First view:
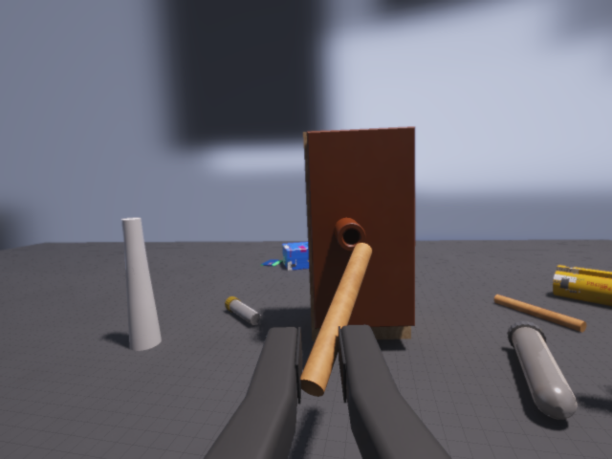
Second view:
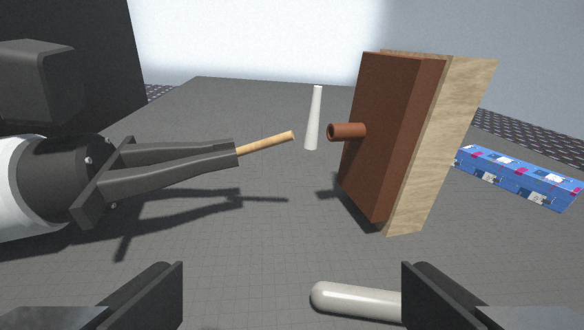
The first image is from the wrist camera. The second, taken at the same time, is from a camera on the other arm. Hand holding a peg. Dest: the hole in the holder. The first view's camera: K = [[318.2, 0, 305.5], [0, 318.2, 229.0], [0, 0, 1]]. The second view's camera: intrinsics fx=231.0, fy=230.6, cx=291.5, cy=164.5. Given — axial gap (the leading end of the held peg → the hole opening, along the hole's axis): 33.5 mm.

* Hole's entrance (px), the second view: (330,132)
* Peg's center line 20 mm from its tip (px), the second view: (269,142)
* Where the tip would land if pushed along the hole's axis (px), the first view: (354,238)
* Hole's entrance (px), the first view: (351,237)
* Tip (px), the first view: (363,250)
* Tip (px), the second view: (292,135)
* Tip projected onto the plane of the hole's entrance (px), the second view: (331,133)
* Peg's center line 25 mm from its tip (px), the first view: (348,288)
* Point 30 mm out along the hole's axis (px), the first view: (358,247)
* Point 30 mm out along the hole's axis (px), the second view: (296,133)
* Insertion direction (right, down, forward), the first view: [0.03, -0.14, 0.99]
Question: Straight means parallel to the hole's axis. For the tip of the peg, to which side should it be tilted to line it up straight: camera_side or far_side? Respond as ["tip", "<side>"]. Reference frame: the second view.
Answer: ["tip", "far_side"]
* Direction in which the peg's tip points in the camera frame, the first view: [0.36, -0.55, 0.76]
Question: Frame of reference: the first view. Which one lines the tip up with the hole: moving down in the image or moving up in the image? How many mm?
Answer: 0.4 mm up
